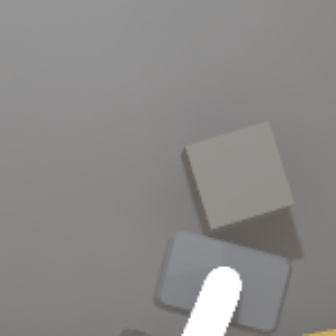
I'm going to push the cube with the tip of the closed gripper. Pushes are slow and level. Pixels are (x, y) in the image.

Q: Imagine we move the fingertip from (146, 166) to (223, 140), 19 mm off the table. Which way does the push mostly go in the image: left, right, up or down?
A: right

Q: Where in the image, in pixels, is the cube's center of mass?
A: (236, 179)

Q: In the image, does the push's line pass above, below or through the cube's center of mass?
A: Above it

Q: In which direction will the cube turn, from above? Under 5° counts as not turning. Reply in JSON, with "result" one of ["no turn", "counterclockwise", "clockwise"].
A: {"result": "clockwise"}
